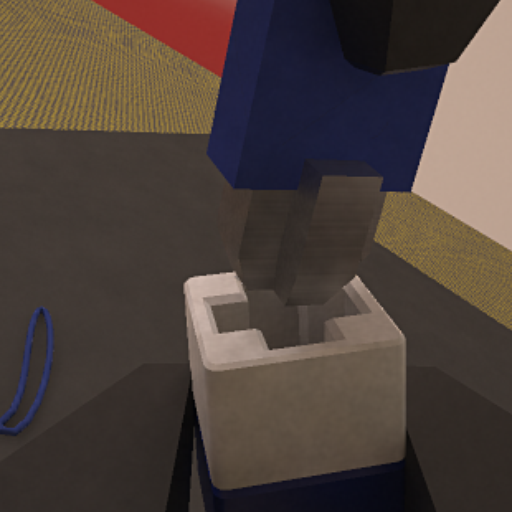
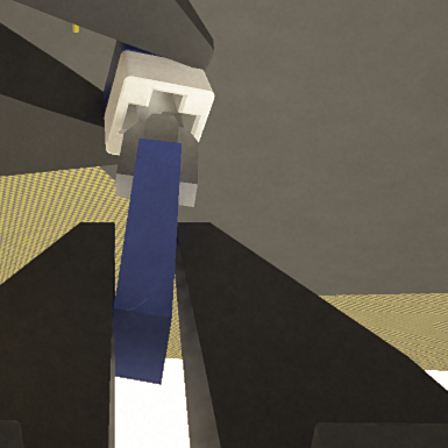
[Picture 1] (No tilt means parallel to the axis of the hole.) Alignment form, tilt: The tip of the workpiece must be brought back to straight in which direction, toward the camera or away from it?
The tip must be brought back 5° toward the camera.

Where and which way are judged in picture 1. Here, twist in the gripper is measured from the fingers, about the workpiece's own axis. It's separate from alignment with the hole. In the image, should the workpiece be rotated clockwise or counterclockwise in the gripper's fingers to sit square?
counterclockwise

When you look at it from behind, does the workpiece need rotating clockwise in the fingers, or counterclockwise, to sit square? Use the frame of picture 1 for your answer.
counterclockwise

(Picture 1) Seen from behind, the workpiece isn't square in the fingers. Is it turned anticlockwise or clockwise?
clockwise

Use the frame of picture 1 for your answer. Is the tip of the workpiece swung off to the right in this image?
No.

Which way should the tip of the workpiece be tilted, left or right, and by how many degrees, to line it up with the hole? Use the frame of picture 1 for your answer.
Right, 14 degrees

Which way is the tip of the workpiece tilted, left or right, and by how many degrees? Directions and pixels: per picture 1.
Left, 14 degrees

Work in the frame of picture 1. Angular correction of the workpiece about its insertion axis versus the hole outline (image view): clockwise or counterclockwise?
clockwise
